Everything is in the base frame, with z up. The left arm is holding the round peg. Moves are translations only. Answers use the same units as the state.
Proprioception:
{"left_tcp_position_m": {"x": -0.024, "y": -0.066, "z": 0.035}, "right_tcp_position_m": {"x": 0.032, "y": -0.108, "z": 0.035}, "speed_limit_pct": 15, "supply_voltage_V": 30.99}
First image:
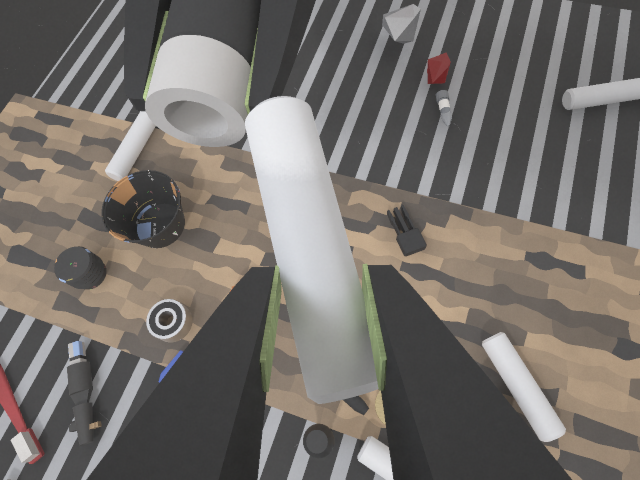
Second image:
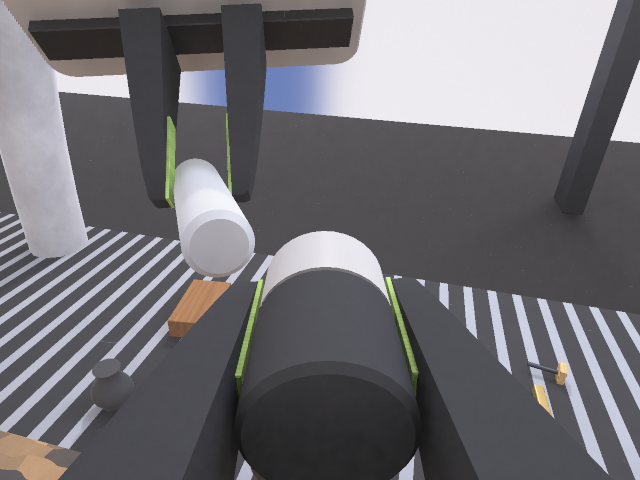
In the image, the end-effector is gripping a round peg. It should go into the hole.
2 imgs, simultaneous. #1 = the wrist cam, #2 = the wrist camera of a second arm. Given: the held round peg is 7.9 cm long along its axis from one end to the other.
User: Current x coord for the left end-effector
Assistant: -0.024
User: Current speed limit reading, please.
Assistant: 15%
